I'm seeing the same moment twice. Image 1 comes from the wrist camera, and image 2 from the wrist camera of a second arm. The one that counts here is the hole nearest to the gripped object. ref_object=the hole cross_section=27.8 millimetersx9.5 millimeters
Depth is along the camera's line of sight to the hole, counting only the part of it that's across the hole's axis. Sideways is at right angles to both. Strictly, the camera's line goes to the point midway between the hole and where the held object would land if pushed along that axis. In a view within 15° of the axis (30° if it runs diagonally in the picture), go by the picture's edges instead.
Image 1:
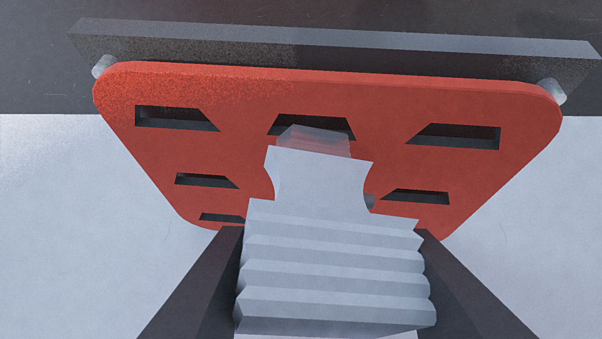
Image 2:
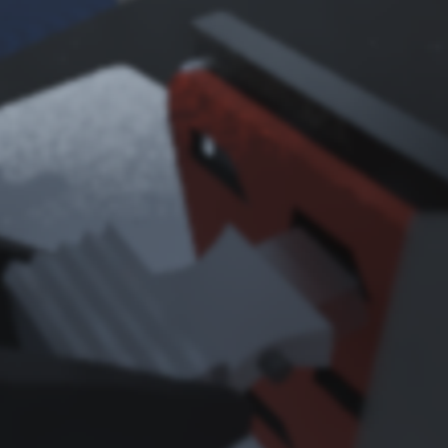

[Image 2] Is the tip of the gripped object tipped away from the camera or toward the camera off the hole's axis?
Away

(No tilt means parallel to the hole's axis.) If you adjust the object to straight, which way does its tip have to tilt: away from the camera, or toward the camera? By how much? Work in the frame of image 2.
Toward the camera, 4 degrees

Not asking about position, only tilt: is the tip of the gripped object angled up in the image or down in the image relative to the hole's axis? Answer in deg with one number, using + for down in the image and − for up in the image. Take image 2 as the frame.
-2

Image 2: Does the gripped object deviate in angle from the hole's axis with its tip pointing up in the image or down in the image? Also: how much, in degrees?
Up, 2°

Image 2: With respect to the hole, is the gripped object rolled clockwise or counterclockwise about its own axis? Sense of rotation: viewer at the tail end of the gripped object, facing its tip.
Clockwise
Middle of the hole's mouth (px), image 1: (311, 127)
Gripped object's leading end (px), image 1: (317, 136)
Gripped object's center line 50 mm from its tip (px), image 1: (321, 324)
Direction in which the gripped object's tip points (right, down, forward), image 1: [0.01, -0.81, 0.58]
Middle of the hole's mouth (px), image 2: (324, 248)
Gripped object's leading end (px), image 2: (328, 267)
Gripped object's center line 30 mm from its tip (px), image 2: (178, 342)
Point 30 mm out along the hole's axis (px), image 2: (168, 316)
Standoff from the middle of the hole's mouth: 0.8 mm
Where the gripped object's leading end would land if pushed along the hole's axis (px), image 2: (332, 266)
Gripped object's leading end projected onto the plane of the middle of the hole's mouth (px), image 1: (317, 133)
